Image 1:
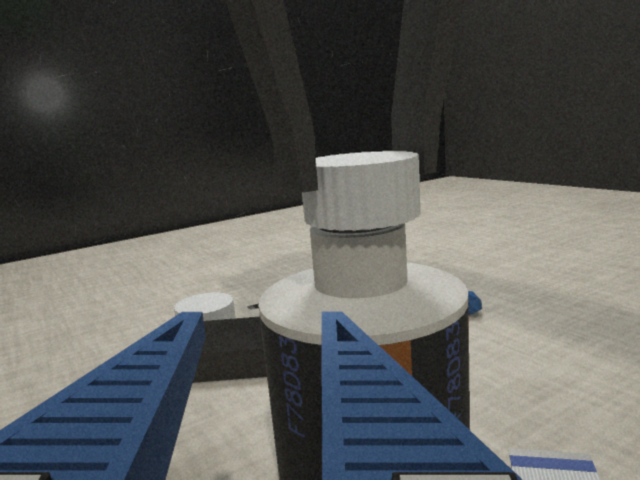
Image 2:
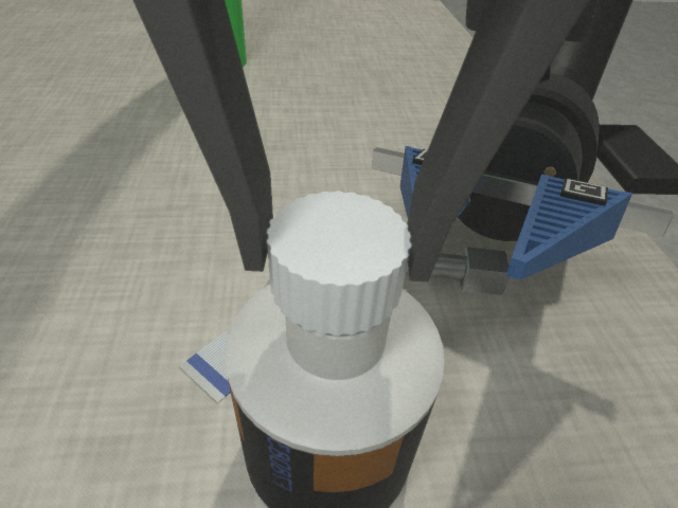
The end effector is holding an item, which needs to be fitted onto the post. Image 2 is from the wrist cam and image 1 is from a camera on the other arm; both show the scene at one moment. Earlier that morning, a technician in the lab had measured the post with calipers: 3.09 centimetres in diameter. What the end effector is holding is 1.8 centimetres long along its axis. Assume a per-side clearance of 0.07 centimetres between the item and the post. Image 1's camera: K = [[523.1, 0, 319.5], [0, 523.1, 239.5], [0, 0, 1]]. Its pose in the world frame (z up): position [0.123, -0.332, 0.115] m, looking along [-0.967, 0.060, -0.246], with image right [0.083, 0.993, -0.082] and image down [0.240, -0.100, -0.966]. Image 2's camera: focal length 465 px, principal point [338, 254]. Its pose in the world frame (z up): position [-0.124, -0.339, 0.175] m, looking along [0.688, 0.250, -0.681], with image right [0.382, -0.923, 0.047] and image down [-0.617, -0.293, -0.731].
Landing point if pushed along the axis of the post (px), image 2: [335, 289]
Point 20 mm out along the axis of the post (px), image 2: [342, 241]
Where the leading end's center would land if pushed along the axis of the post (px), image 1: [362, 224]
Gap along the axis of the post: 3 mm
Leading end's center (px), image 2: [336, 282]
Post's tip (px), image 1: [356, 223]
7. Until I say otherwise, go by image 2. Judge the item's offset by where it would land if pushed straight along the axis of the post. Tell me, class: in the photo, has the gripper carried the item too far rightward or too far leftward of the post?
It has carried it too far leftward.
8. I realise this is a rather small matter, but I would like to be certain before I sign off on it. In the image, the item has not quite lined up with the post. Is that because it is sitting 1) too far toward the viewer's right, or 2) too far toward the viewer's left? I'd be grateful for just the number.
2
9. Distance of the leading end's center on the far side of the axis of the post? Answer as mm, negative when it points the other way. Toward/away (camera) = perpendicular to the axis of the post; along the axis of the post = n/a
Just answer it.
2
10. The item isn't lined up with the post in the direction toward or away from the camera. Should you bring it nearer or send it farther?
Nearer
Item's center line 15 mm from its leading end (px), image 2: [338, 243]
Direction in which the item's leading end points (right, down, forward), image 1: [0.08, 0.97, 0.25]
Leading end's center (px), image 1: [361, 216]
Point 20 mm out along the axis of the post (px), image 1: [352, 161]
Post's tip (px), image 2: [339, 294]
